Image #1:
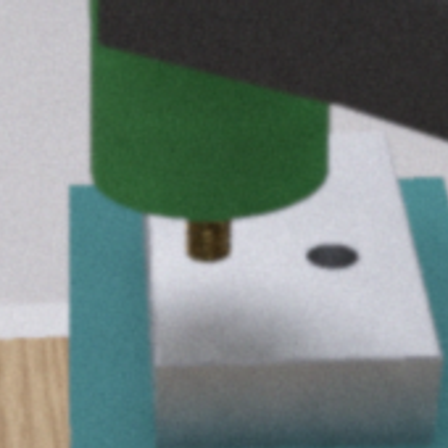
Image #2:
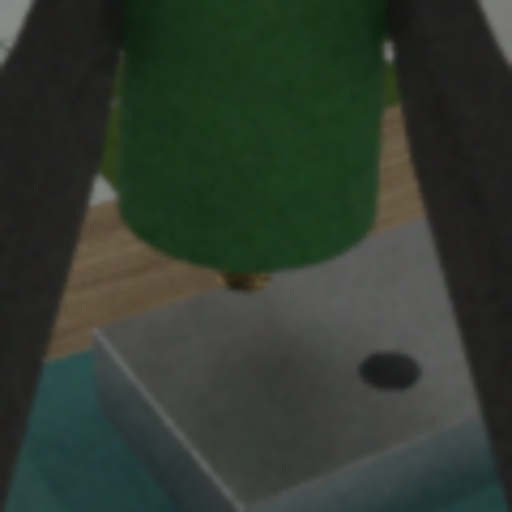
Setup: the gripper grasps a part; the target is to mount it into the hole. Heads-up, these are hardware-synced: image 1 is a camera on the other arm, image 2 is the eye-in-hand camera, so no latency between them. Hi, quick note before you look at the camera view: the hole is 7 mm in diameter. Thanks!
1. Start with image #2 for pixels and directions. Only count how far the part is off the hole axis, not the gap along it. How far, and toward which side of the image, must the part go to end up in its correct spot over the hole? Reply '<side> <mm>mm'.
right 16.6mm
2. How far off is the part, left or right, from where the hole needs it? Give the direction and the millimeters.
16.6 mm left
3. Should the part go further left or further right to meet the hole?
right
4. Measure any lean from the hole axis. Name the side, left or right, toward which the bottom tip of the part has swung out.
left
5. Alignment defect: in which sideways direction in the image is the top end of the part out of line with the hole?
Right
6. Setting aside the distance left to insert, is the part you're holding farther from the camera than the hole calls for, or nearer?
Farther
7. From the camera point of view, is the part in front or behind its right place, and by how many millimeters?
Behind, 9.1 mm
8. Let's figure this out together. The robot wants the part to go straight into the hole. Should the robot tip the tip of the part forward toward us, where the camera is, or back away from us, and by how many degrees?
Back away from us, 2.0 degrees.
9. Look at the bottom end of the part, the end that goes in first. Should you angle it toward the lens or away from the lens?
away
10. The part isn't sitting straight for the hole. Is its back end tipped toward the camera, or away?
Away
